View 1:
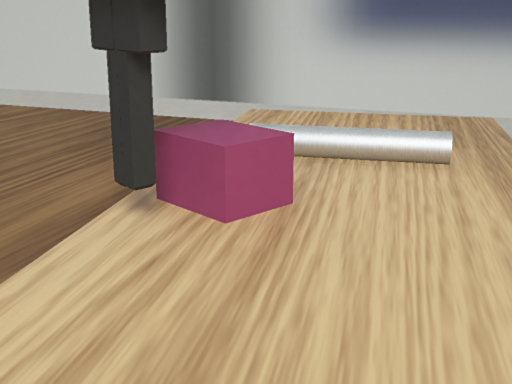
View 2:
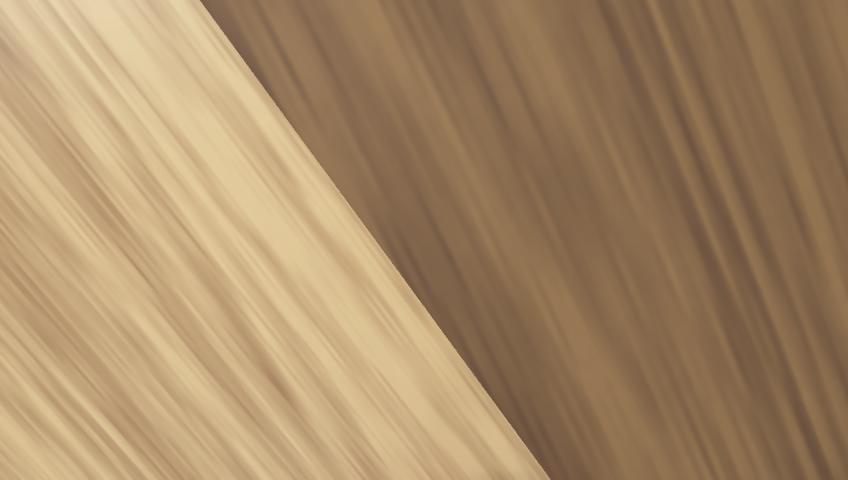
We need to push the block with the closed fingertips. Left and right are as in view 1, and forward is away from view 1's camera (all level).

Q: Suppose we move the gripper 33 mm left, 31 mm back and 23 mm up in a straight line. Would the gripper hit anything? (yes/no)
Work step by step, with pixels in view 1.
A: Path of the gripper's tip: (135, 186) to (35, 151)
Height above the table: 18 mm to 42 mm
Nothing is in the way.
Answer: no
